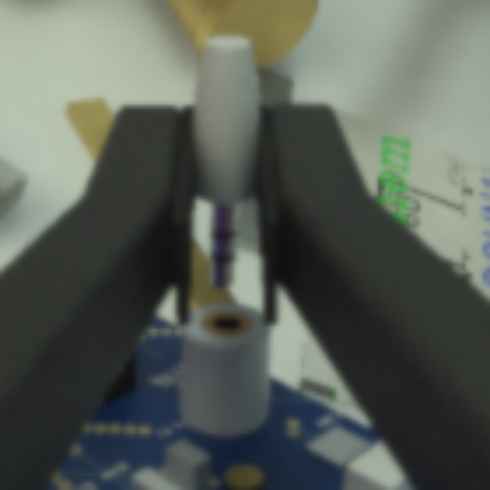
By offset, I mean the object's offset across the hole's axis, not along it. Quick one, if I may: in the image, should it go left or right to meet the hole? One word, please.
right

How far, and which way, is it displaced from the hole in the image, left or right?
1 mm left
